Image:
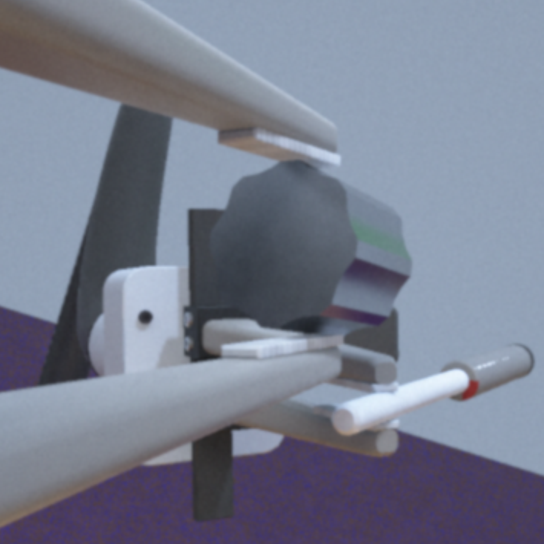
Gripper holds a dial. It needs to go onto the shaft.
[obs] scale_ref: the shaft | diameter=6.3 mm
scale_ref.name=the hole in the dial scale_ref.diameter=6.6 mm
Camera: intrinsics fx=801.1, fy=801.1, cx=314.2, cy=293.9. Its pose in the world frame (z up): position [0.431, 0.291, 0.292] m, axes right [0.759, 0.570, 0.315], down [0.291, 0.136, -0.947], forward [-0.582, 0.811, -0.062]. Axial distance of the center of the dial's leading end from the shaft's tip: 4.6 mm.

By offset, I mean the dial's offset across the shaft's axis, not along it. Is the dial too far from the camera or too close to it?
Too close to the camera, by 7.3 mm.
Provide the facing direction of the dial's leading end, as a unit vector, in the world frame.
[-0.12, 0.99, -0.01]
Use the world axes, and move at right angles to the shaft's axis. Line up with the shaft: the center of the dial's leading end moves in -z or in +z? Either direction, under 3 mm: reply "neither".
-z
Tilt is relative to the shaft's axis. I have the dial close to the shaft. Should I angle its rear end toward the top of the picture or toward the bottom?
Bottom
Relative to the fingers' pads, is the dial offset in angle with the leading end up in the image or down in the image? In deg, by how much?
Down, 7°
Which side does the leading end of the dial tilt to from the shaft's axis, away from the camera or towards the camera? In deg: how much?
Away, 1°
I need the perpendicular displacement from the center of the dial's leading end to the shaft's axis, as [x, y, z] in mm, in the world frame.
[6.7, 4.4, -29.7]
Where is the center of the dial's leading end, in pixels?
(342, 263)
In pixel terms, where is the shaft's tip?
(343, 419)
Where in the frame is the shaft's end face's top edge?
(342, 408)
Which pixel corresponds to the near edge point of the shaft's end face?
(354, 418)
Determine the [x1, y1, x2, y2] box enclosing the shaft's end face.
[333, 408, 354, 431]
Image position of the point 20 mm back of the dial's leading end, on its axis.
(290, 246)
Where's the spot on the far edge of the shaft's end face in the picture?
(333, 420)
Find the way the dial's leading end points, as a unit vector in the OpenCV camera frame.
[0.47, 0.11, 0.87]
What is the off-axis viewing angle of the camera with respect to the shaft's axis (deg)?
28°
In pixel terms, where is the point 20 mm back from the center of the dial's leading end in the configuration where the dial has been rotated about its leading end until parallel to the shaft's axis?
(289, 261)
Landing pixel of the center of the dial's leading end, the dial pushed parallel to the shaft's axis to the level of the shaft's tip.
(353, 264)
